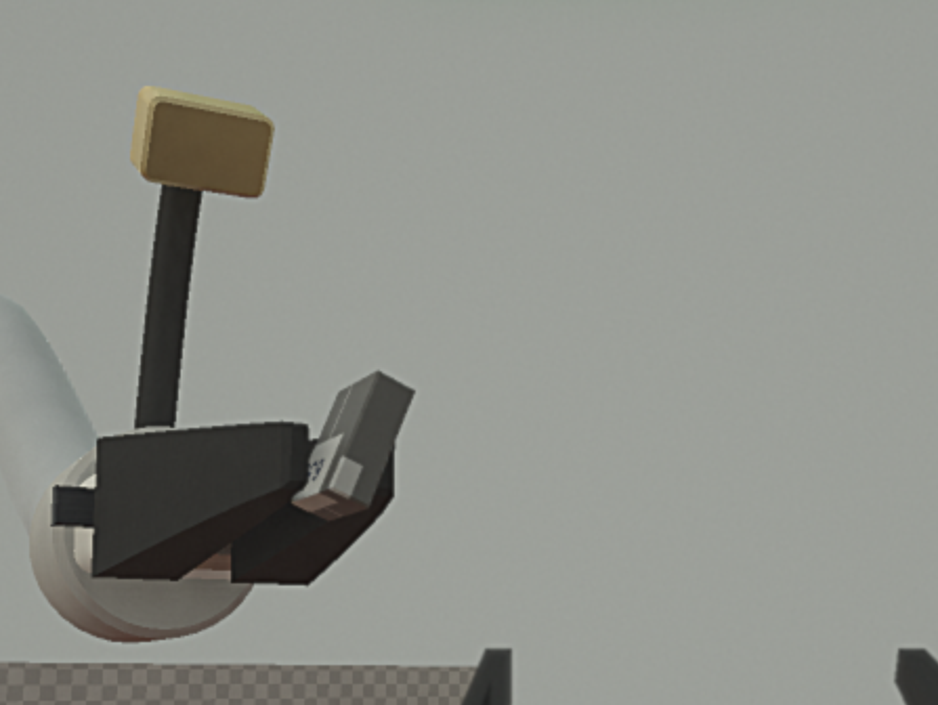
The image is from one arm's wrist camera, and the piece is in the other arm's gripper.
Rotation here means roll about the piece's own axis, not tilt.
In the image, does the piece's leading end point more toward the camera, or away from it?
Toward
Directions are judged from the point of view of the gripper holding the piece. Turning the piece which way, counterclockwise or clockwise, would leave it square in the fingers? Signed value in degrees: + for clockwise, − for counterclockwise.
22
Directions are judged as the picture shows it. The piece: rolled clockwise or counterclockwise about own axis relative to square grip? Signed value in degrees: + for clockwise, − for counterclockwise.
22
